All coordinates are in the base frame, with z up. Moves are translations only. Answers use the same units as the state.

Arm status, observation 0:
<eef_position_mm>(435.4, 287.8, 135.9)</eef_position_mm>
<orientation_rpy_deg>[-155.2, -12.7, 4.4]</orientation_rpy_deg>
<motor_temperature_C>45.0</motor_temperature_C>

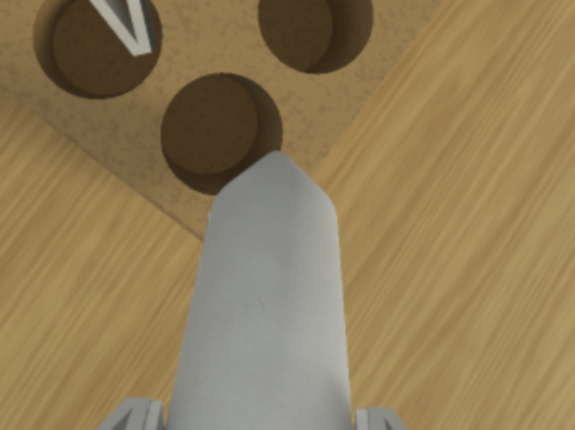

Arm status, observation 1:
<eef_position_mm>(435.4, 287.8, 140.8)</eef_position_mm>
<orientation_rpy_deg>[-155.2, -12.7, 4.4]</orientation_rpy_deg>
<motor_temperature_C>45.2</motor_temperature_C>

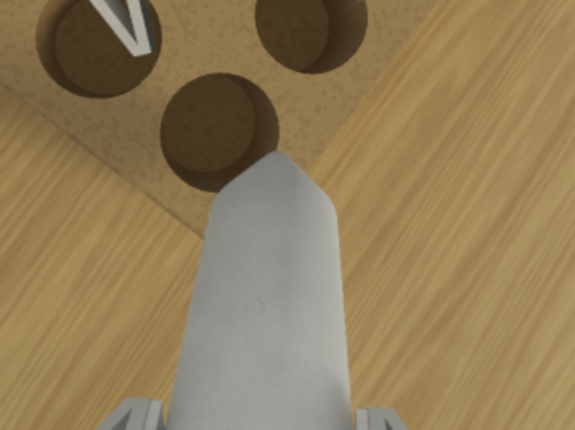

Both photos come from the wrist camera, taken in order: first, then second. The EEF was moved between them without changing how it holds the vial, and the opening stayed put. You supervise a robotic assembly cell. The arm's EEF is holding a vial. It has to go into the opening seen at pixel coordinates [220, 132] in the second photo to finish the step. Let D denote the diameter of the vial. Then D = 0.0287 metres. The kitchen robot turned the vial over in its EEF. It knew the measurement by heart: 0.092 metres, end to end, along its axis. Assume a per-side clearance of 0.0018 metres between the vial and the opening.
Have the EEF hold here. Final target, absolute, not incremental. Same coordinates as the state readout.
(435.4, 287.8, 140.8)
